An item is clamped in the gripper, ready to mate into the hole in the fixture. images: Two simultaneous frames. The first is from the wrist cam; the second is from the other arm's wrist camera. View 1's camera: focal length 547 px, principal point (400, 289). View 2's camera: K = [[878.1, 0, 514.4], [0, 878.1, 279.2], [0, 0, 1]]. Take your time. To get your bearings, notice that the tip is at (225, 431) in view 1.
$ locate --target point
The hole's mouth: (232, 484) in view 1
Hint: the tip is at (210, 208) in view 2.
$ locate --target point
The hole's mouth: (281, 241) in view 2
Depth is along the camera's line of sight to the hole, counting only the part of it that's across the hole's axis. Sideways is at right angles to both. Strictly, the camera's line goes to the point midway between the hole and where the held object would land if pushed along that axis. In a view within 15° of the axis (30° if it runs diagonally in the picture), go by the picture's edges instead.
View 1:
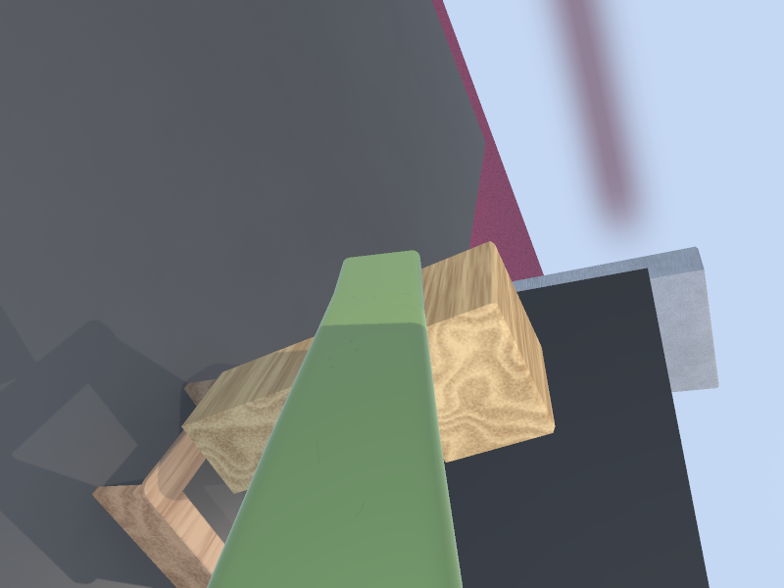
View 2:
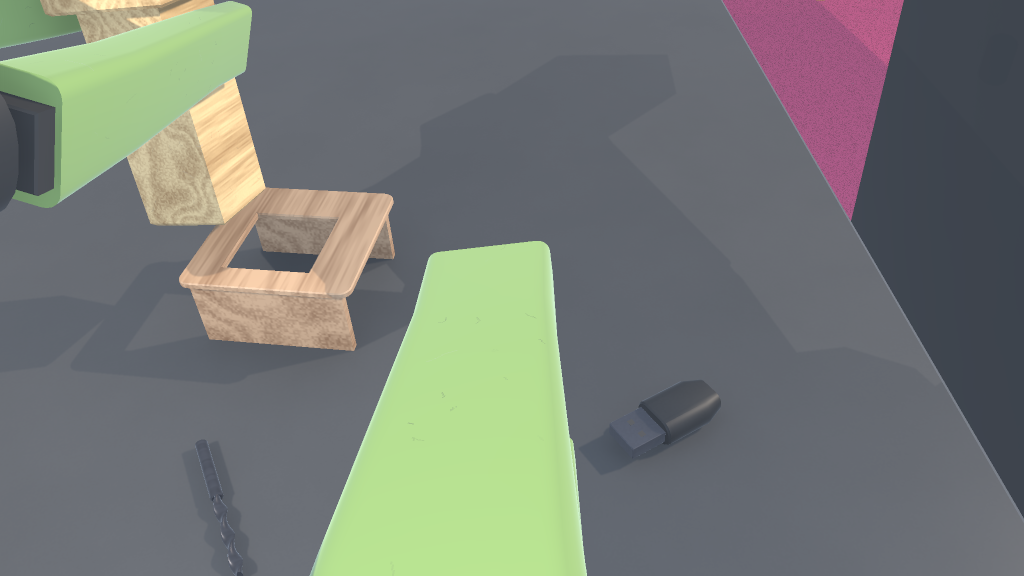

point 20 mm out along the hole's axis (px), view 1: (277, 482)
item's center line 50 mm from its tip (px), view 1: (355, 386)
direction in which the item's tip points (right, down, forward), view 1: [-0.88, 0.35, 0.31]
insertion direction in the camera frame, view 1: [-0.89, 0.18, 0.42]
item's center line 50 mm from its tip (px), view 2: (165, 65)
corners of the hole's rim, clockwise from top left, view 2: (257, 213), (337, 218), (308, 271), (223, 266)
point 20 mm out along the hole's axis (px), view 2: (268, 193)
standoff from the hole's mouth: 11.6 mm
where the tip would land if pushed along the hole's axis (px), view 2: (219, 235)
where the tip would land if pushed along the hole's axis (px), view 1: (198, 433)
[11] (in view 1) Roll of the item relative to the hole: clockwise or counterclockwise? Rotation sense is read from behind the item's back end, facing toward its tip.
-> clockwise
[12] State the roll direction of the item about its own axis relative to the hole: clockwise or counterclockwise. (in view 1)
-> clockwise
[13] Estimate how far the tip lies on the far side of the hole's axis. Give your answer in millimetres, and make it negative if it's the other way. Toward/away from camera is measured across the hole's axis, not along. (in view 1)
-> -16.2
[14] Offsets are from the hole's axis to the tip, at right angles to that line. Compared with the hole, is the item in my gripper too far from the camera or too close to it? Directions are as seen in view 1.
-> It's too close to the camera.
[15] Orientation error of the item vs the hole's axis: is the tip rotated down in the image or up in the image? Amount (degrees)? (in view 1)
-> down, 11 degrees
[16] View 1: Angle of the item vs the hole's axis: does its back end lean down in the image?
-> no
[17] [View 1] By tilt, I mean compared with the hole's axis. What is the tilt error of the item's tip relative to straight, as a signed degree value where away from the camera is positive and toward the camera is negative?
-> -3°
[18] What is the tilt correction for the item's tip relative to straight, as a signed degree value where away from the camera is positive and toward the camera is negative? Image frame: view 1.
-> +3°
